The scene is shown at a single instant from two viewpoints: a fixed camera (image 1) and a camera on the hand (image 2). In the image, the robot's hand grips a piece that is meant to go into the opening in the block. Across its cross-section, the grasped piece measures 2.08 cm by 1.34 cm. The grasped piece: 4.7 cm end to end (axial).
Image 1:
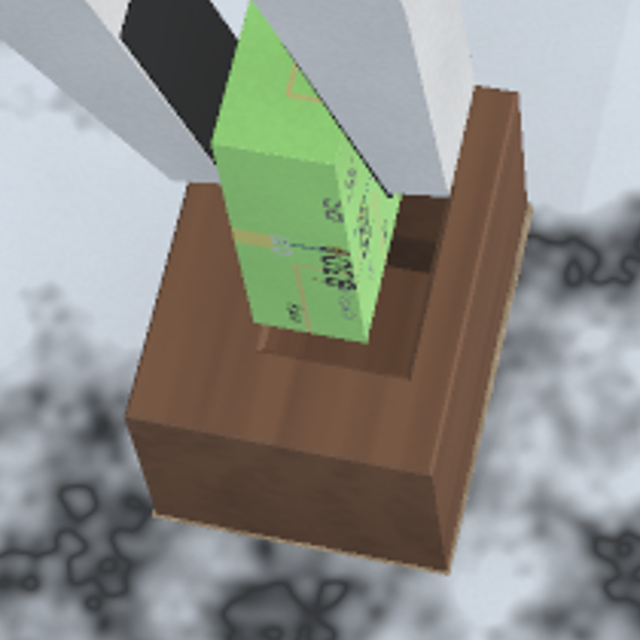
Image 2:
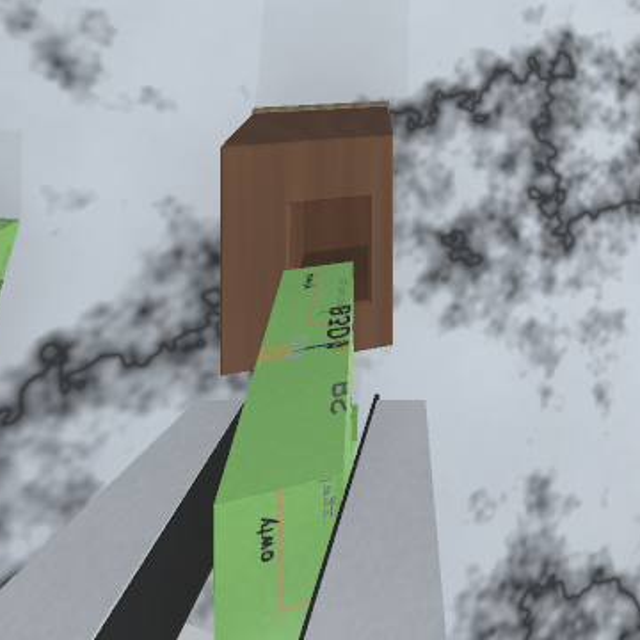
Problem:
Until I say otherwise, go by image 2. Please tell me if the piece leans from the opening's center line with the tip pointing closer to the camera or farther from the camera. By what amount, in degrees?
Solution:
0.0°
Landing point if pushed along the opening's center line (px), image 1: (339, 302)
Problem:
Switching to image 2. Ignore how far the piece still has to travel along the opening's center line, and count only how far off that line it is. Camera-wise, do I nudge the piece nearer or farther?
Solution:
nearer
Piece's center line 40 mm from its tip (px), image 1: (300, 99)
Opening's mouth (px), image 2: (329, 254)
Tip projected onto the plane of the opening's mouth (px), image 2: (324, 276)
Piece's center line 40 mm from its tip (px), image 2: (290, 514)
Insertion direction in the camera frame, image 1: [0.10, 0.52, 0.85]
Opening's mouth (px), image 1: (357, 266)
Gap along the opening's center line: 15 mm
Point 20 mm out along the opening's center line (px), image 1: (344, 196)
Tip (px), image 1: (329, 252)
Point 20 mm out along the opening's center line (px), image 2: (322, 306)
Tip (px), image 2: (319, 316)
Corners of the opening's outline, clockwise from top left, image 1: (310, 163), (448, 187), (405, 373), (263, 346)
